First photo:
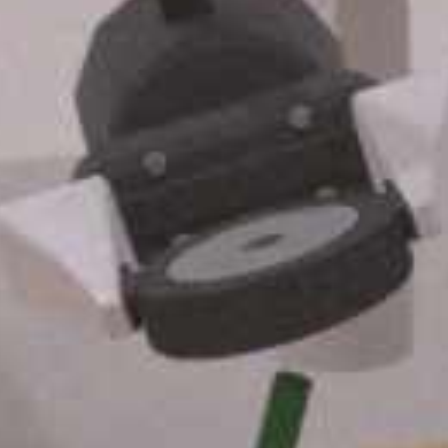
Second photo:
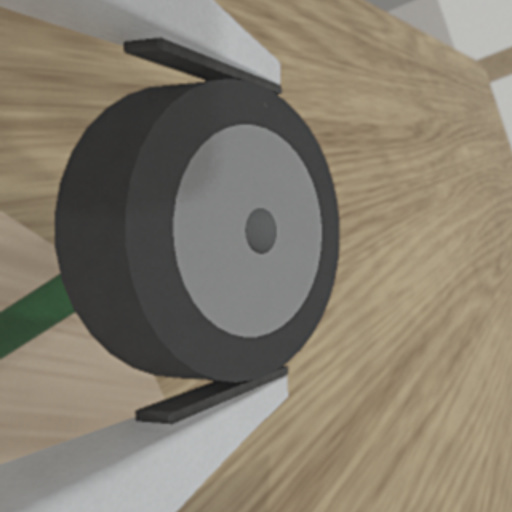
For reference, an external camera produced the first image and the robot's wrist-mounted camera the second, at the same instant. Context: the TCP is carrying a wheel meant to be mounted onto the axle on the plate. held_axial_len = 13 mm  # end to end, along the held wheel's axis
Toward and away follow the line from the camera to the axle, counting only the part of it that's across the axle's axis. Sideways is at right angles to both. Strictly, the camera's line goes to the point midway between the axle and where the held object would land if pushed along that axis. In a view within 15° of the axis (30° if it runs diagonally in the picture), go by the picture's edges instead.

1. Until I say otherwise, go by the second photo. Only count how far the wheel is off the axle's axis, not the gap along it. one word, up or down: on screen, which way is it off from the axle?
down
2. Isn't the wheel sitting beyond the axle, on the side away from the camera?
No
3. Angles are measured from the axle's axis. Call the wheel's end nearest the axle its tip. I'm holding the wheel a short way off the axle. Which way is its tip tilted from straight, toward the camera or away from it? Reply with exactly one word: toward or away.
away
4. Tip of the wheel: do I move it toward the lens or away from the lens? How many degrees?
Toward the lens, 19°
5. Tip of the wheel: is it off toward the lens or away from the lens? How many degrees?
Away from the lens, 19°
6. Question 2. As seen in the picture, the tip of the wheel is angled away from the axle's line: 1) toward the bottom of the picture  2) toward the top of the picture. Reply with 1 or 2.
2
